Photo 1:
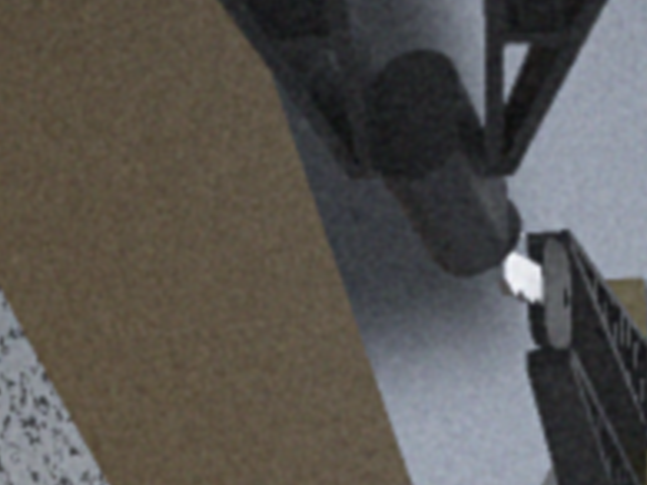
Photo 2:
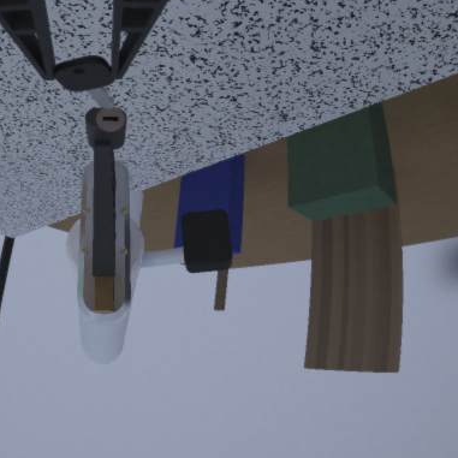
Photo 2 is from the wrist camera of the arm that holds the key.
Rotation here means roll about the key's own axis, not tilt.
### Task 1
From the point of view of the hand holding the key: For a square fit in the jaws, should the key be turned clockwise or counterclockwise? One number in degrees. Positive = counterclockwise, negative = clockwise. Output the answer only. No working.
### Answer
-4
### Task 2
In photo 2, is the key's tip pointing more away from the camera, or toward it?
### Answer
Away
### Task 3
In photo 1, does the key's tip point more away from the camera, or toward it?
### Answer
Toward
